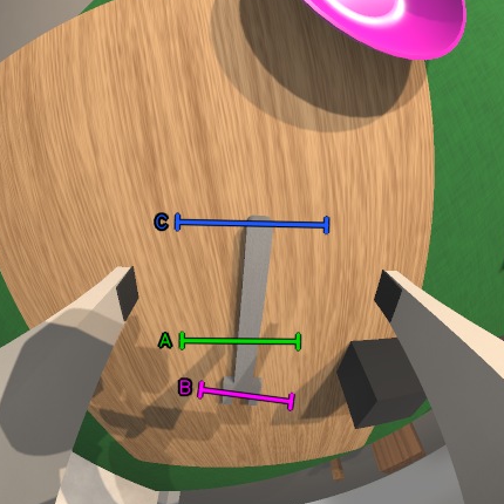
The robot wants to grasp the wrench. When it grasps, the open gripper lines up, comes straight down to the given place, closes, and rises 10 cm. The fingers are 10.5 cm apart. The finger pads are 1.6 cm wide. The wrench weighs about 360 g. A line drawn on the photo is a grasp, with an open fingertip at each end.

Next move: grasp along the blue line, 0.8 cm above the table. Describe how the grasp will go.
It swings in the fingers, since they grip too far from its center of mass.
